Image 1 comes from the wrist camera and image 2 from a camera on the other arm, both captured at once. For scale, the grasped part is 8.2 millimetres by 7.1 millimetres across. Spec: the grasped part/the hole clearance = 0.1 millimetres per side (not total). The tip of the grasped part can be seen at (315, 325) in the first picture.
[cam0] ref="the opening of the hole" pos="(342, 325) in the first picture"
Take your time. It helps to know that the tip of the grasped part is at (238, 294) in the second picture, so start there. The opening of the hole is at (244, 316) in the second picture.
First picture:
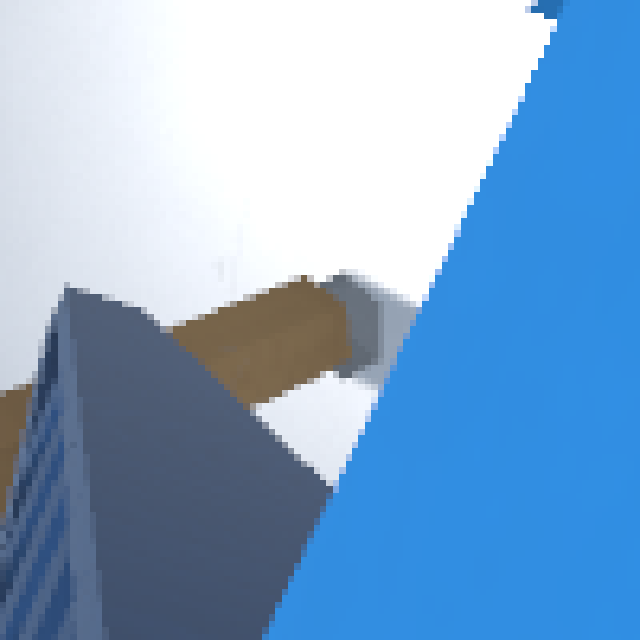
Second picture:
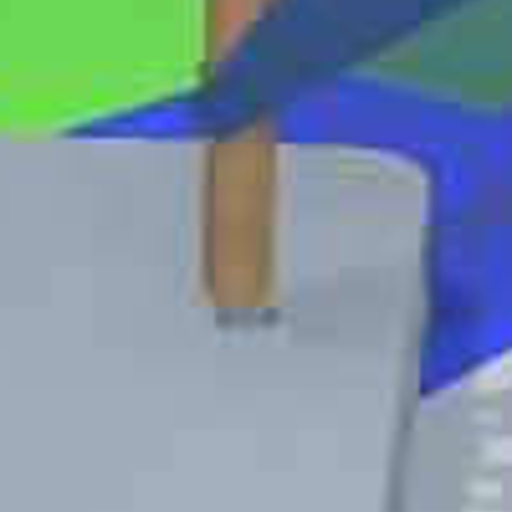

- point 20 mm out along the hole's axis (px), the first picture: (179, 367)
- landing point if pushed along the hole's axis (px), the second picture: (238, 316)
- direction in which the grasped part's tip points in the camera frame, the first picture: [0.69, -0.10, 0.72]
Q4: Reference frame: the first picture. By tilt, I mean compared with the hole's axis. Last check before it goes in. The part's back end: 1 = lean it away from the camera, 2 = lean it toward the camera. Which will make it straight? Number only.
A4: 2
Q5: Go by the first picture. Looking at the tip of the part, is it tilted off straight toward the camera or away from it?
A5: Toward
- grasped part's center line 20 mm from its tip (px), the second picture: (240, 139)
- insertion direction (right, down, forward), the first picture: [0.68, 0.01, 0.73]
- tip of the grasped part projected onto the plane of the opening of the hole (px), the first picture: (335, 320)
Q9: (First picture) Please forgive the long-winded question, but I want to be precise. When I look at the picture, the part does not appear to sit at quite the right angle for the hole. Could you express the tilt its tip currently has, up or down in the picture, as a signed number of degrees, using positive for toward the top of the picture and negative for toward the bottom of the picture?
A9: +6°
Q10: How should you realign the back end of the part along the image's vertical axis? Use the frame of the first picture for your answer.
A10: Tilt it up
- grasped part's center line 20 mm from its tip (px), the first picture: (146, 397)
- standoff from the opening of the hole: 2.8 mm
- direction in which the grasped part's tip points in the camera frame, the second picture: [-0.03, 0.90, 0.42]
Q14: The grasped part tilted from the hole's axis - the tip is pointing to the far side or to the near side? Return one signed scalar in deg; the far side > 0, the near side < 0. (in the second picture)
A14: 6
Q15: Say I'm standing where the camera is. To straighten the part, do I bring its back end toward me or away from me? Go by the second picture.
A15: Away
